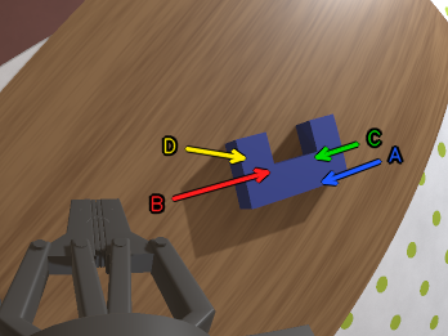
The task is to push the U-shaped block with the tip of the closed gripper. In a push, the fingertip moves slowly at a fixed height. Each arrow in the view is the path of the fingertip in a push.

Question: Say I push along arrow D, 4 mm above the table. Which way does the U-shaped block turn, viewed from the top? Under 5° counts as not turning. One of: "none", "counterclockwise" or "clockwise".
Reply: none
